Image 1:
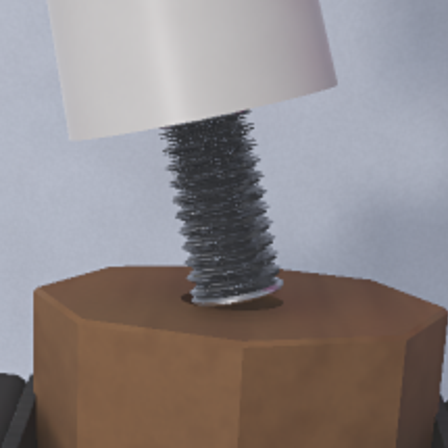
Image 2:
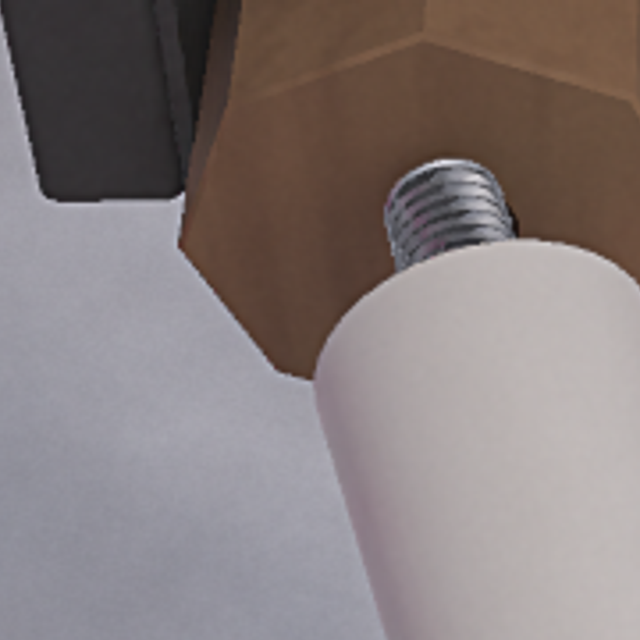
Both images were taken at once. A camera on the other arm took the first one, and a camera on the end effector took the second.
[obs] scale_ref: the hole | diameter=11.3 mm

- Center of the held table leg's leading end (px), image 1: [238, 295]
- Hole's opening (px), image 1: [232, 300]
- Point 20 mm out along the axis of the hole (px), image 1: [241, 107]
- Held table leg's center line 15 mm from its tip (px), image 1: [210, 149]
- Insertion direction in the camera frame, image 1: [-0.05, 0.93, 0.36]
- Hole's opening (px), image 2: [453, 231]
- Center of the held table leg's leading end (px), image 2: [441, 199]
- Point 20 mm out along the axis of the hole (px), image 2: [439, 415]
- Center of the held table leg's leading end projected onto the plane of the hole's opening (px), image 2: [442, 186]
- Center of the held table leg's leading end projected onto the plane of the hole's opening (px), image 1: [237, 309]
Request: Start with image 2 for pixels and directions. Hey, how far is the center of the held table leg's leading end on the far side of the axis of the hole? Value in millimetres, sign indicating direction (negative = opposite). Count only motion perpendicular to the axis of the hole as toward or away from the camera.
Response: -5.1
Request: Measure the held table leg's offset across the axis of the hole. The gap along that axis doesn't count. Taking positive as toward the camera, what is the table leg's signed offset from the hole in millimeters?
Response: +5.1 mm
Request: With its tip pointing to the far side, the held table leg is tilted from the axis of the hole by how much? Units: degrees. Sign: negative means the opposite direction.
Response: +1
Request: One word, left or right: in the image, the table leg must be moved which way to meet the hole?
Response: right
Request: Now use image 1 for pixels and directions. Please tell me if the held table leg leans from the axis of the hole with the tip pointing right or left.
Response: Right
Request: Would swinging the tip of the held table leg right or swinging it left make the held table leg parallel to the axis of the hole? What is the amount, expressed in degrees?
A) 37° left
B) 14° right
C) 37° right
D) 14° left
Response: D
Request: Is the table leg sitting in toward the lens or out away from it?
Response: in
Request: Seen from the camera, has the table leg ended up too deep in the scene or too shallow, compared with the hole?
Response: Too shallow
